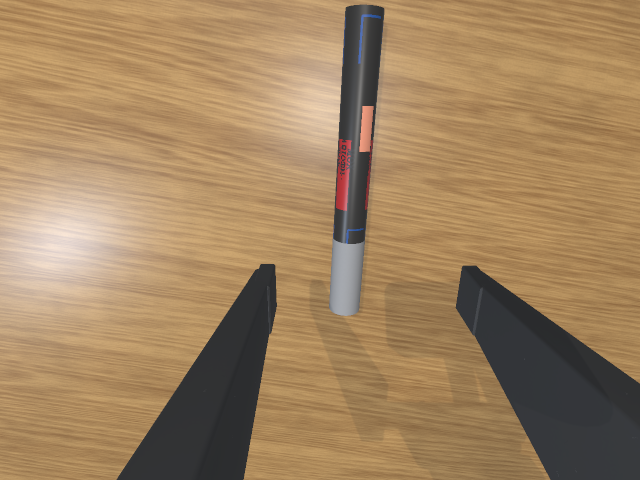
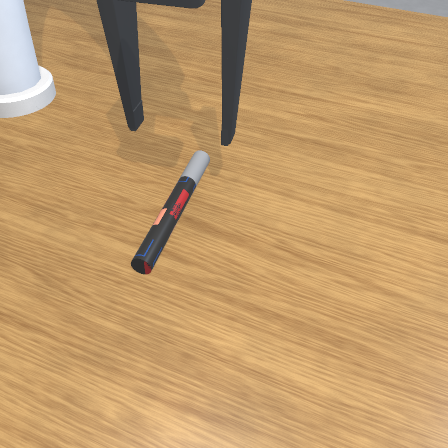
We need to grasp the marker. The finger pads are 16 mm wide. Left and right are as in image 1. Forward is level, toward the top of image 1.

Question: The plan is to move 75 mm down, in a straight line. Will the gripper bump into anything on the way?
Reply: Yes
